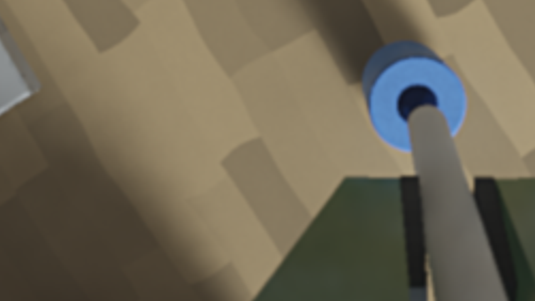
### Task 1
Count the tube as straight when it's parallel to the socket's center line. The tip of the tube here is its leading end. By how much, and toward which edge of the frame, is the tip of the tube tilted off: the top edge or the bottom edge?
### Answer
2.1° toward the top edge
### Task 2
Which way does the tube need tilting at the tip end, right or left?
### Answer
Left
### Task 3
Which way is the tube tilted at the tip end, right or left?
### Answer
Right
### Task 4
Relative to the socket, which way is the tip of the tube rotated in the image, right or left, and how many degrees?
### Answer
Right, 3.2 degrees
